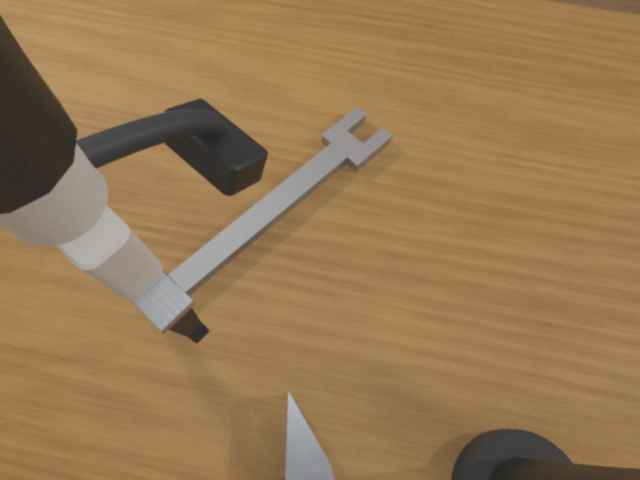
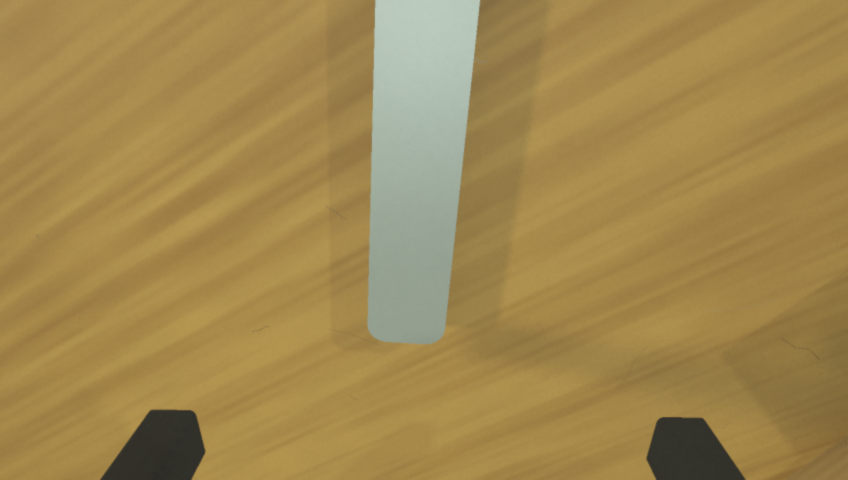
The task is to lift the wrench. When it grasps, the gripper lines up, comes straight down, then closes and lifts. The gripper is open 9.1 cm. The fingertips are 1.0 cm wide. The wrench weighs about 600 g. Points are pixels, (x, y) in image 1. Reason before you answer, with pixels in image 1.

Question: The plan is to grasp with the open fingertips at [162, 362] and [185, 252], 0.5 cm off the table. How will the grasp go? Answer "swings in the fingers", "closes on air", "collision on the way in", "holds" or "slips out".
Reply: Way in: clear.
The fingers overlap it by 0.8 cm from their tips.
They meet a corner or a slope.
That's too steep for friction to hold.
Answer: slips out
